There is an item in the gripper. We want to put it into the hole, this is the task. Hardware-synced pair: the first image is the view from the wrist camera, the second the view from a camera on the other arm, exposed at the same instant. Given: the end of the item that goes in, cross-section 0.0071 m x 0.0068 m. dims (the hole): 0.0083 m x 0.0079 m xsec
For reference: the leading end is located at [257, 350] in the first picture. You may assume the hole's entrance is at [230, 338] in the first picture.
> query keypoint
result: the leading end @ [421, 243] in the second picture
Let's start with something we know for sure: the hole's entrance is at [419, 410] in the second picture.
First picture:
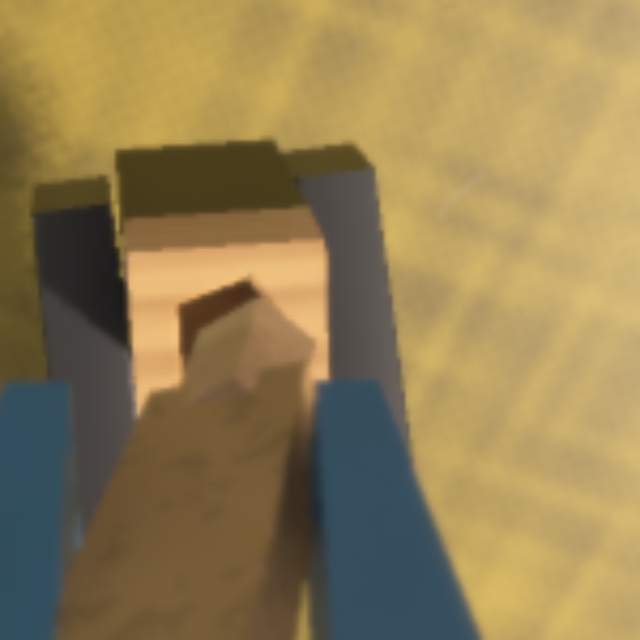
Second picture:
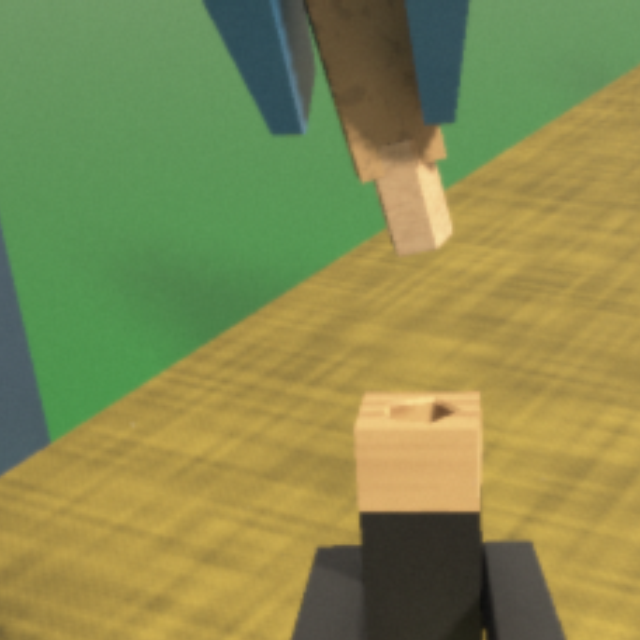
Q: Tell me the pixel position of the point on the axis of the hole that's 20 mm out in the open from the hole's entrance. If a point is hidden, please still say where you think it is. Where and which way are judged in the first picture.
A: [256, 435]
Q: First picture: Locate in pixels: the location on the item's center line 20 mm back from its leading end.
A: [209, 511]
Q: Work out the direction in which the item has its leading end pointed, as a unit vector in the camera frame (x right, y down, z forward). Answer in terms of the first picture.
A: [0.16, -0.51, 0.85]
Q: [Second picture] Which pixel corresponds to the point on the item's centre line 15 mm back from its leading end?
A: [384, 104]
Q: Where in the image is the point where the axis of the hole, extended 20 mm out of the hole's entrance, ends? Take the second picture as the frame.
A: [413, 229]
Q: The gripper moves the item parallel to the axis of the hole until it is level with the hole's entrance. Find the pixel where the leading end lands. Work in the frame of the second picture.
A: [426, 397]
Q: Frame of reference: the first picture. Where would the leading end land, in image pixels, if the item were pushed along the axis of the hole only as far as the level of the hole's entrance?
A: [234, 274]
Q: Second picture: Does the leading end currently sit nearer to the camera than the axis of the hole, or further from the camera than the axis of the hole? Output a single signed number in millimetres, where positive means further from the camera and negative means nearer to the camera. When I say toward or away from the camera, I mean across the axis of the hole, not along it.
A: 4.5
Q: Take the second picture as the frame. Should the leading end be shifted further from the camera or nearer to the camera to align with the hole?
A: Nearer
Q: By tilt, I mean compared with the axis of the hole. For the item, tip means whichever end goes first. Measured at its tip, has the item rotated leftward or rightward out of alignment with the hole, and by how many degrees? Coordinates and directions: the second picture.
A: Rightward, 13°
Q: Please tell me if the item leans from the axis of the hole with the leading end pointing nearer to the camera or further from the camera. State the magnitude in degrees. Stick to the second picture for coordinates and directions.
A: Further, 6°
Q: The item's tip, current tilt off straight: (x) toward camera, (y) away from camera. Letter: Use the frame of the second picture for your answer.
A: y
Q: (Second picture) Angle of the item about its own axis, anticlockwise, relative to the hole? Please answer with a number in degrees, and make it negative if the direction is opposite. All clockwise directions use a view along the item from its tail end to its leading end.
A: 13
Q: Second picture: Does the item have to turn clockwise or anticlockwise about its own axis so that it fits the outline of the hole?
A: Clockwise
